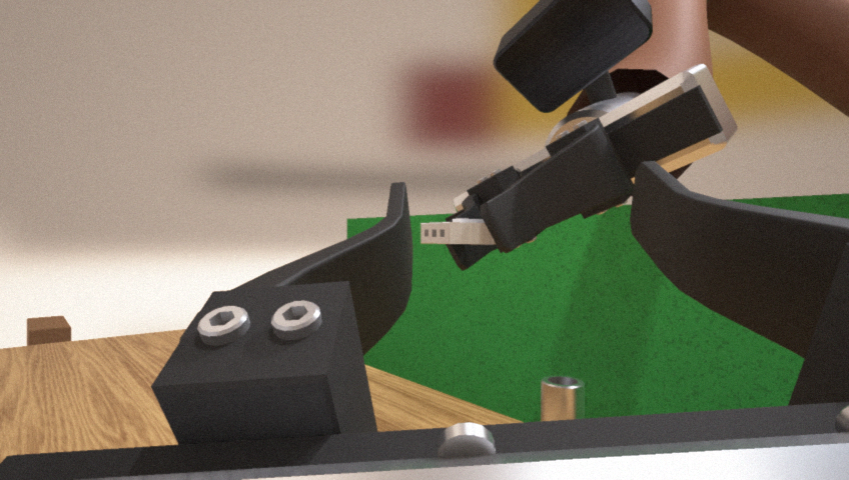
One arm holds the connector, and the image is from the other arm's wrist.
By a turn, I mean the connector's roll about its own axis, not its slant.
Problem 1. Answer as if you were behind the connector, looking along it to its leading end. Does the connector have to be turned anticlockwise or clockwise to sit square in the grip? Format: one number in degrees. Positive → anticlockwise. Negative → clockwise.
-19.5
